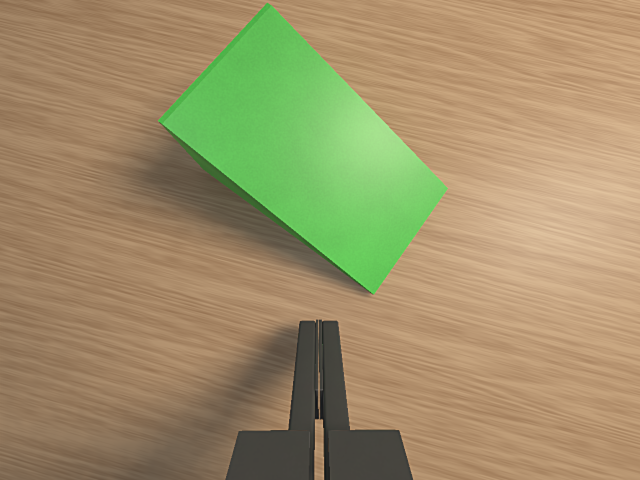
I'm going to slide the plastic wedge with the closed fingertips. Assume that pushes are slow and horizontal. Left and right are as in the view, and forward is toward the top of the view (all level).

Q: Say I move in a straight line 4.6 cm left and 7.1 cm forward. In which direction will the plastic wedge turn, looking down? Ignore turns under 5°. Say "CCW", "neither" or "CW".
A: CW

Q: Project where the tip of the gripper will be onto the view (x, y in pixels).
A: (216, 165)
